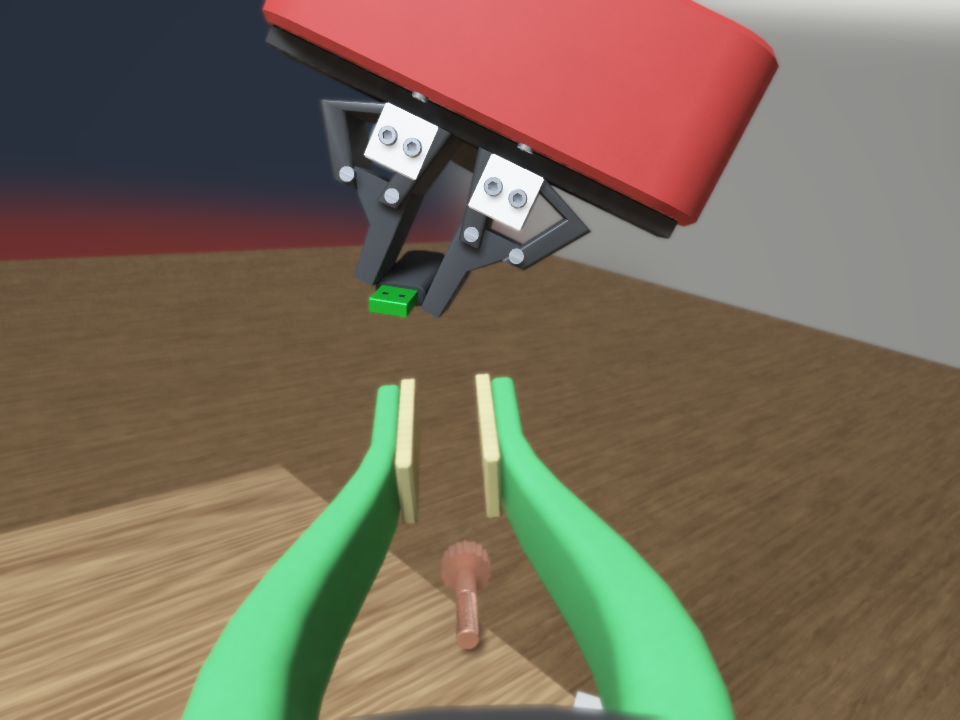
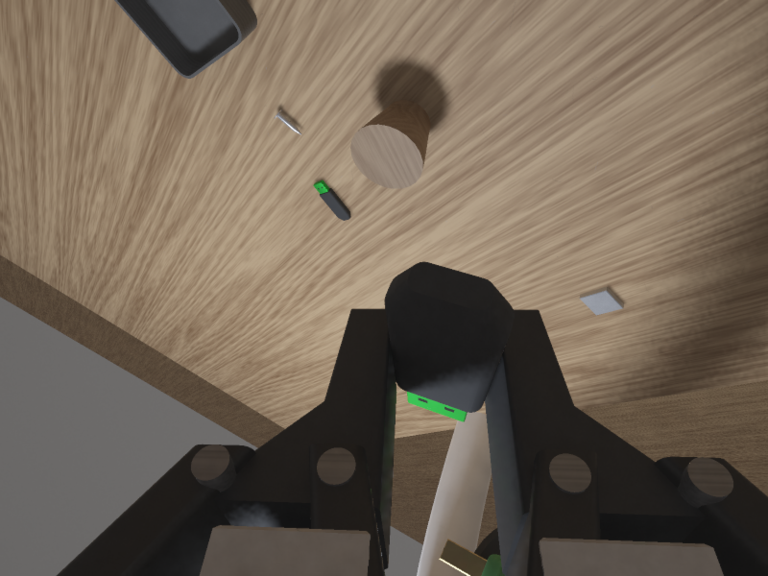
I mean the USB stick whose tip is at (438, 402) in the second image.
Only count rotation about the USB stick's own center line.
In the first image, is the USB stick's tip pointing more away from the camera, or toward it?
Toward
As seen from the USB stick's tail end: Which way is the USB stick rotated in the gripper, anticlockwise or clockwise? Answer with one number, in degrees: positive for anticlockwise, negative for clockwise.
-19
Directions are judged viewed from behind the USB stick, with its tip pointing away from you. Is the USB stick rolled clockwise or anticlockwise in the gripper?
Clockwise
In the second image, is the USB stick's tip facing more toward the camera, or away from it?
Away
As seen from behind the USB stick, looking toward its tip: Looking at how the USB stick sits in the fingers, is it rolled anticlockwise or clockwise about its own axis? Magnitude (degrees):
Clockwise, 19 degrees
